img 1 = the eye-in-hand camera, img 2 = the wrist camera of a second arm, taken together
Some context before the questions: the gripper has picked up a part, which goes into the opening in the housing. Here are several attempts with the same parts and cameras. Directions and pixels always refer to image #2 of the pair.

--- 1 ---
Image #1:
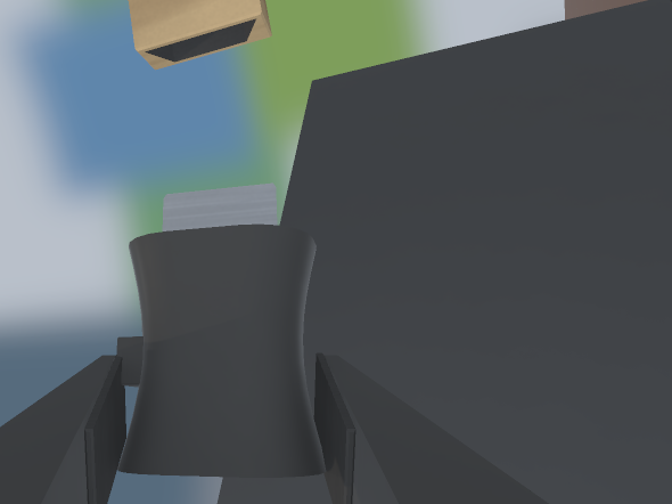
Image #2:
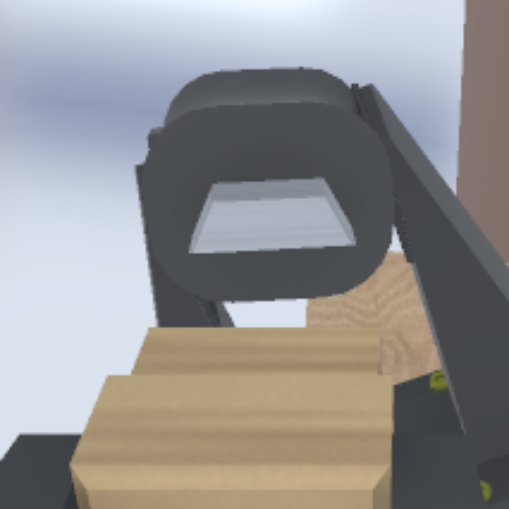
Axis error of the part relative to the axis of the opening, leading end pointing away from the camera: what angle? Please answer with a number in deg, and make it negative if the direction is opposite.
-10

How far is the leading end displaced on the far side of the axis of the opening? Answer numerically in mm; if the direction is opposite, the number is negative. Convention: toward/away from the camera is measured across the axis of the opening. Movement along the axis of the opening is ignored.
-4

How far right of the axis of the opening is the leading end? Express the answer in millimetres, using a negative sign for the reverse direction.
-3

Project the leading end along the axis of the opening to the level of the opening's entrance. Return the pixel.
(245, 329)

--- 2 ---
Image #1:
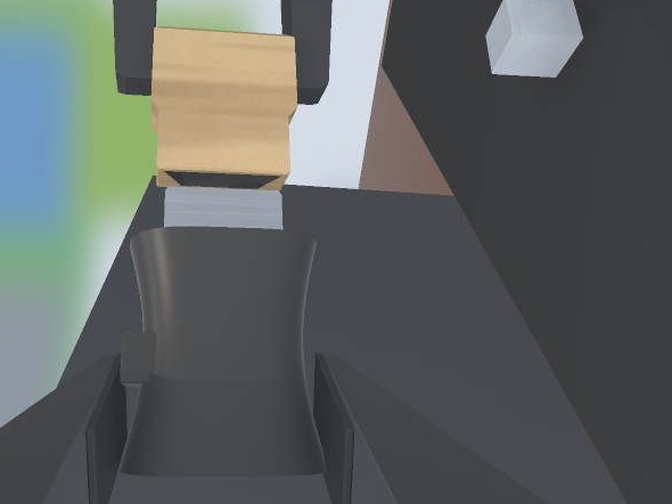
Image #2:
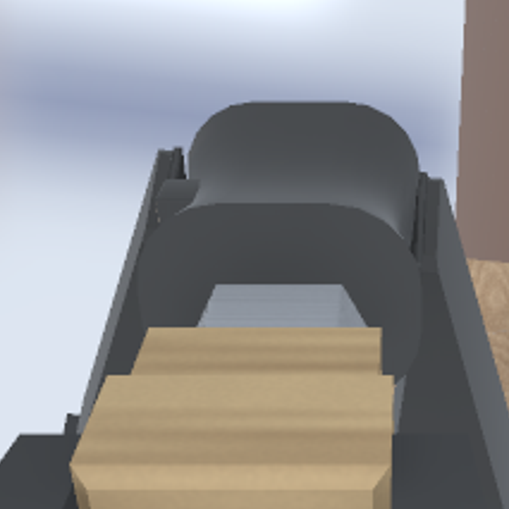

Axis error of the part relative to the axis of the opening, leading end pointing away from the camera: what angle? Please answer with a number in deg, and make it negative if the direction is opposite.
0

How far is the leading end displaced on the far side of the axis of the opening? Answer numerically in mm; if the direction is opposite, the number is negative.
0

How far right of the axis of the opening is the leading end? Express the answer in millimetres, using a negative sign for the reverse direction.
0

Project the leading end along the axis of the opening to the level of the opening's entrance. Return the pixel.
(269, 365)

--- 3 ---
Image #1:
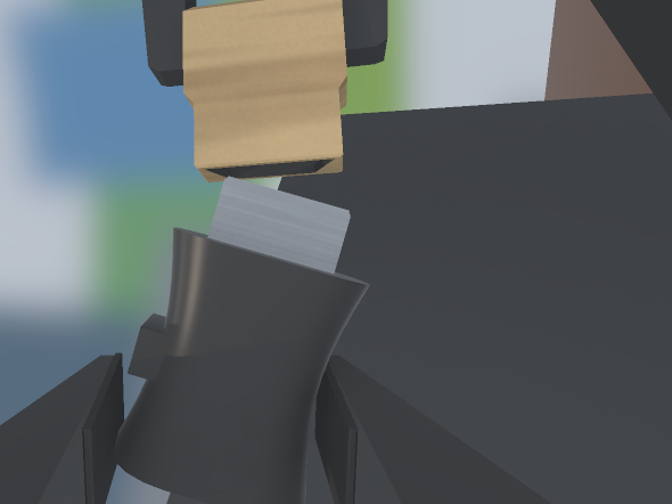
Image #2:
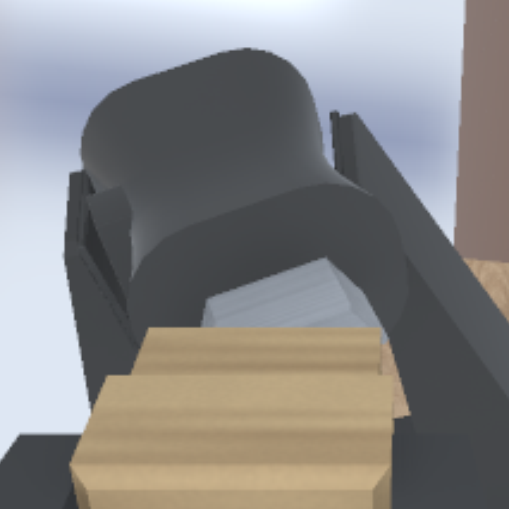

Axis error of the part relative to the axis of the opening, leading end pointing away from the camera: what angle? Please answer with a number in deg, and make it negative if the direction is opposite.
4

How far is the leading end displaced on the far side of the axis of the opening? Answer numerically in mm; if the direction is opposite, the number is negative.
0

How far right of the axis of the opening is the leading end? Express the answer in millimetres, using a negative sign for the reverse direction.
3

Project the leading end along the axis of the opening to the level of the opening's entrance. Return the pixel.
(293, 372)
